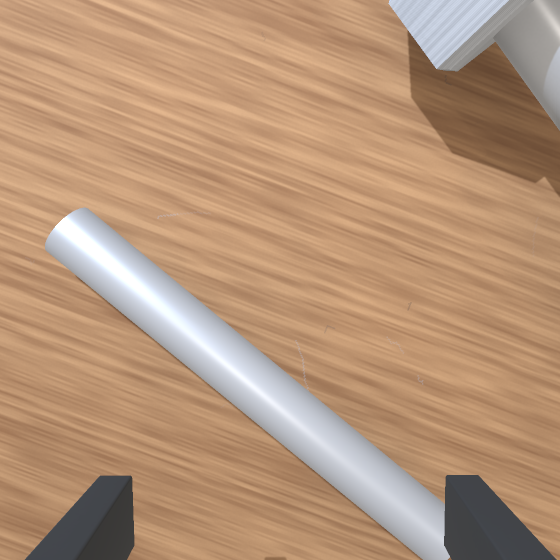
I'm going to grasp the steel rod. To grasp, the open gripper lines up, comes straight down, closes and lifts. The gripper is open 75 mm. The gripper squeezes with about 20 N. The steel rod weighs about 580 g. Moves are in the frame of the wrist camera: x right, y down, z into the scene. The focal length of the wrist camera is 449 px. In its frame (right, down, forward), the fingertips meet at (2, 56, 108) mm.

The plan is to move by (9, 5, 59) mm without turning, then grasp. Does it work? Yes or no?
No

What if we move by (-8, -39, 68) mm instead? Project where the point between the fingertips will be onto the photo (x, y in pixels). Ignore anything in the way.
(265, 323)

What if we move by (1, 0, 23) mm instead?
(291, 470)

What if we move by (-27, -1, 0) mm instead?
(178, 508)

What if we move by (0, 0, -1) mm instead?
(288, 514)
